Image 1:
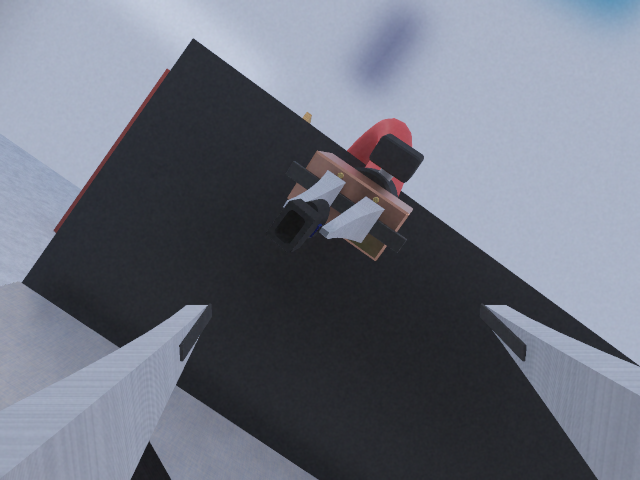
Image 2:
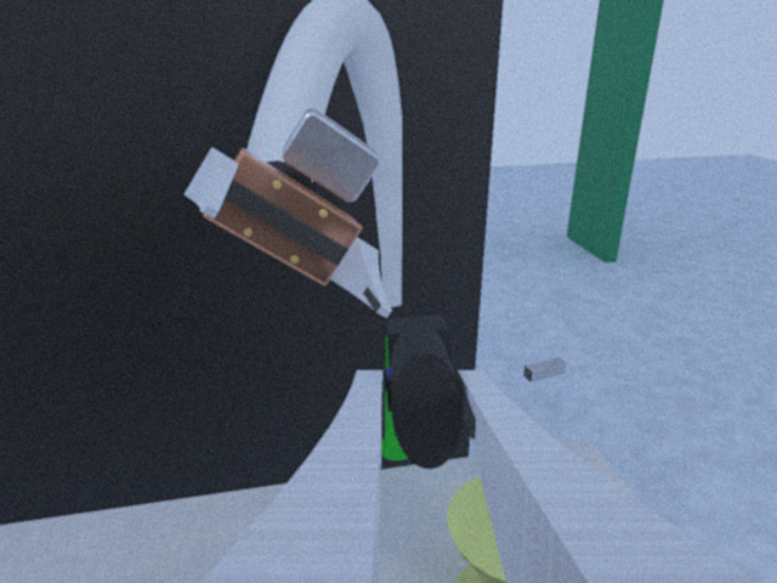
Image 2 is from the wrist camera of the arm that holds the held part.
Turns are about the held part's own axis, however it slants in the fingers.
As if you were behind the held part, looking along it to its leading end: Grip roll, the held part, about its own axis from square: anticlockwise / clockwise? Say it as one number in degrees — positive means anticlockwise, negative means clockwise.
4
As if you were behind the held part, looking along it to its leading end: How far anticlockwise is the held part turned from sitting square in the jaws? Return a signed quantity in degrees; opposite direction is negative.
4
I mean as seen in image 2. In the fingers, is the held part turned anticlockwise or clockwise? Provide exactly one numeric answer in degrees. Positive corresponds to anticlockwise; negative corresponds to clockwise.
4
